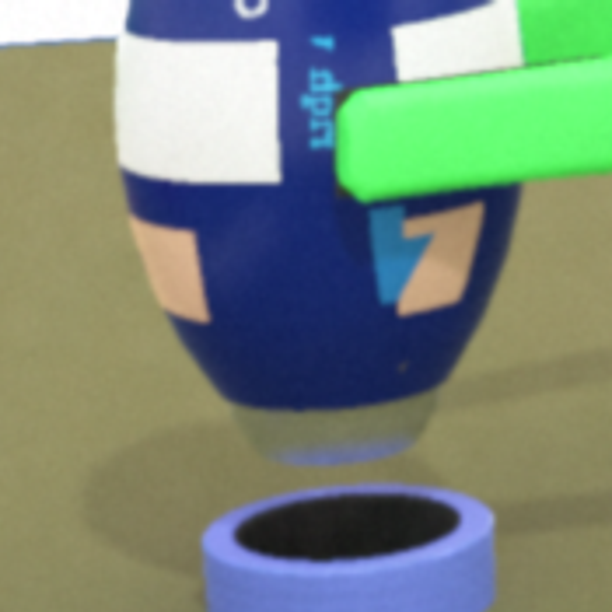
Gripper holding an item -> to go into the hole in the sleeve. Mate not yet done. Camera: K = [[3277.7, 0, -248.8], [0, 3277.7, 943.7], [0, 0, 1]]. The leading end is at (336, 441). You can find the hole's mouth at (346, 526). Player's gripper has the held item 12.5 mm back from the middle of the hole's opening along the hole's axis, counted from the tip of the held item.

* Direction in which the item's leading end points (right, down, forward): [0.12, 0.91, 0.40]
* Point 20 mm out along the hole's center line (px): (338, 387)
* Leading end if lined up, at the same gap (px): (341, 440)

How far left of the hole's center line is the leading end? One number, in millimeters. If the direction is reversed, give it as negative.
0.7

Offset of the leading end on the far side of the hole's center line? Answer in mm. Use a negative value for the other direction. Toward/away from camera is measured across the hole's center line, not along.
-0.2
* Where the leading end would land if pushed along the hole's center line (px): (341, 527)
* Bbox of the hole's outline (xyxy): [238, 494, 455, 560]
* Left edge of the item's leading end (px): (253, 447)
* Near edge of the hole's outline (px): (348, 559)
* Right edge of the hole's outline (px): (456, 517)
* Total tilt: 0 degrees
